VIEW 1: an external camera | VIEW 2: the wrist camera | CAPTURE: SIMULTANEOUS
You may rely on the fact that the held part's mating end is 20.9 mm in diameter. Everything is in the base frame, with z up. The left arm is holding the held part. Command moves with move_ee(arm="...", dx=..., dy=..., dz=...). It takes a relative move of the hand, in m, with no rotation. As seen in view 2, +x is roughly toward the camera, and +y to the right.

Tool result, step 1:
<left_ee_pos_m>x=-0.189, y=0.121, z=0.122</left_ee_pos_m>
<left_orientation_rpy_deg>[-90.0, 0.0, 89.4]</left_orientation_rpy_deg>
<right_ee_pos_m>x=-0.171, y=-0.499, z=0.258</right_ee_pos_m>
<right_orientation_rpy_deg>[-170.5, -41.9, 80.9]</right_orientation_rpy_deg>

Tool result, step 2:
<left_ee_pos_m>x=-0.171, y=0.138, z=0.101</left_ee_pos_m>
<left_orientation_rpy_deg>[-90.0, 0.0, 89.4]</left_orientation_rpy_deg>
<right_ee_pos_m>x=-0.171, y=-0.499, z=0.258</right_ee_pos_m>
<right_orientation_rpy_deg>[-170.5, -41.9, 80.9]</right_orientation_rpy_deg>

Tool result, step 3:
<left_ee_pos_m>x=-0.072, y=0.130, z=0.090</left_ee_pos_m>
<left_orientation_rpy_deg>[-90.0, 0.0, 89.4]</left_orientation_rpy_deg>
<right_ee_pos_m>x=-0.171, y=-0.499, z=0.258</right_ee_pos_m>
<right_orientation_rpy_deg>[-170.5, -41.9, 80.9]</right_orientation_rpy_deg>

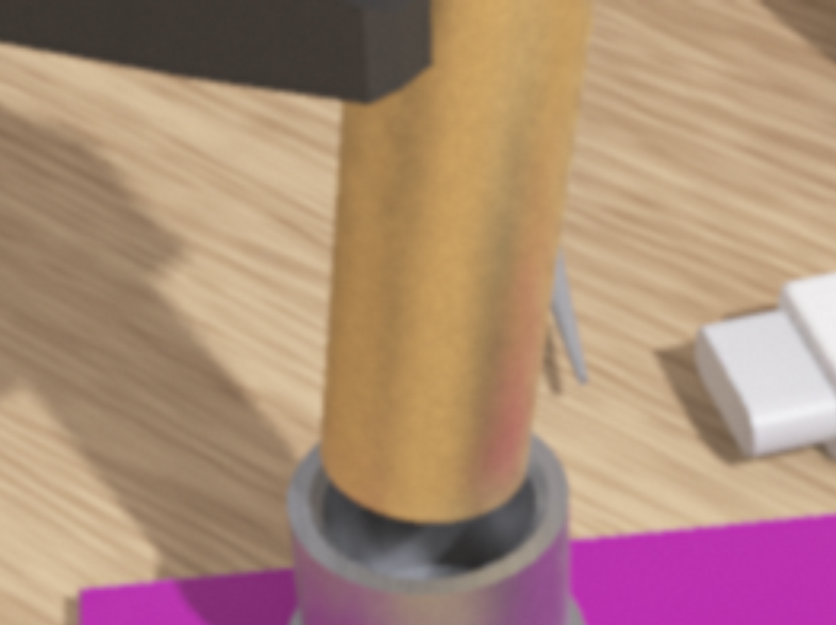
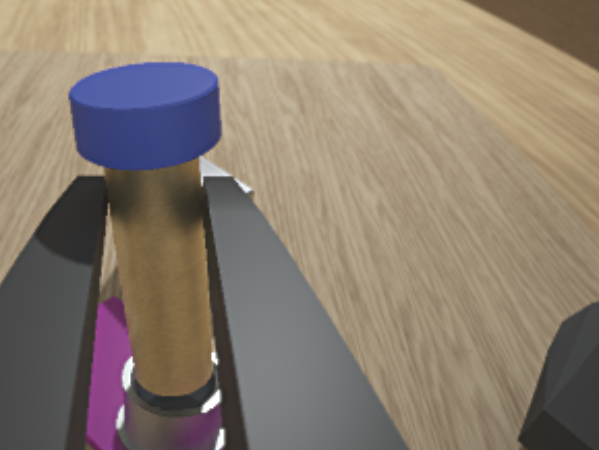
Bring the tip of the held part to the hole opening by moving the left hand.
move_ee(arm="left", dx=-0.001, dy=0.001, dz=-0.005)
